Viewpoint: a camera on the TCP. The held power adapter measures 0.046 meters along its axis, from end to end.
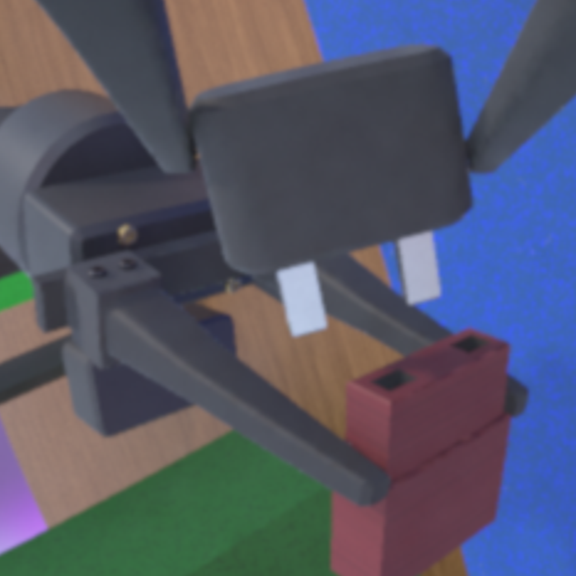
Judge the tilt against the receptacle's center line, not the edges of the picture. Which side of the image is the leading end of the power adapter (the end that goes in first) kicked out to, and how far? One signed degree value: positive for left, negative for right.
-10°
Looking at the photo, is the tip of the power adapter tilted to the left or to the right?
To the right.
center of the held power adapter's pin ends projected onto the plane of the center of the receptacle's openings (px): [364, 354]
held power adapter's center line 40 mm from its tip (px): [324, 100]
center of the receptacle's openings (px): [434, 360]
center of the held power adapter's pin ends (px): [365, 313]
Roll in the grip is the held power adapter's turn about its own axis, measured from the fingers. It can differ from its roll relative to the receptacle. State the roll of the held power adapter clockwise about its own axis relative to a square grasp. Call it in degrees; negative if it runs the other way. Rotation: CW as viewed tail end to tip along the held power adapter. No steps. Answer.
-9
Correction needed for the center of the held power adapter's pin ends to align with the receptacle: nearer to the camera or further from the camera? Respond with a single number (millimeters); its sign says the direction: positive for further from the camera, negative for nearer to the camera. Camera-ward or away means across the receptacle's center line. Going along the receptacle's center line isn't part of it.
-1.4
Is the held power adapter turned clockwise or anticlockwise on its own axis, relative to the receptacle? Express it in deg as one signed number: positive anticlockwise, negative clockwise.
-30
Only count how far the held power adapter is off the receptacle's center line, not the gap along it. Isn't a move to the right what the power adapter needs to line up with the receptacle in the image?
Yes
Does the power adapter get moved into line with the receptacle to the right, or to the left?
right
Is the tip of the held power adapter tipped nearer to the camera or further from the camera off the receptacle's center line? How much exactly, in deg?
further, 4°
